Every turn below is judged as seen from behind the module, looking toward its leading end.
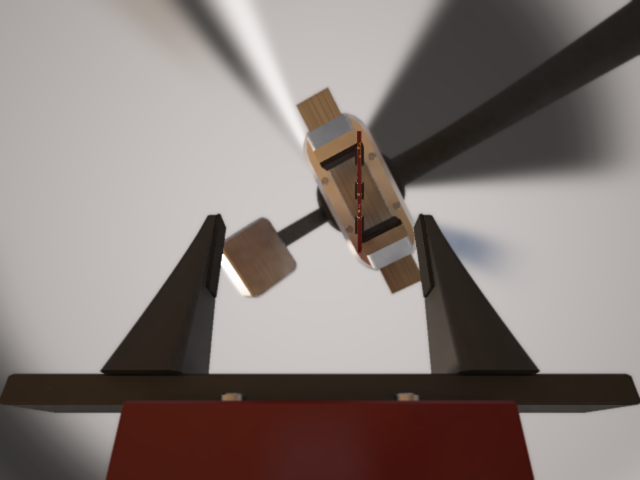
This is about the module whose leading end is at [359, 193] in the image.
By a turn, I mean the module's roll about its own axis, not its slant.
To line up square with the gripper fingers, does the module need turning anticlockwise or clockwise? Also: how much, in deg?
26° clockwise
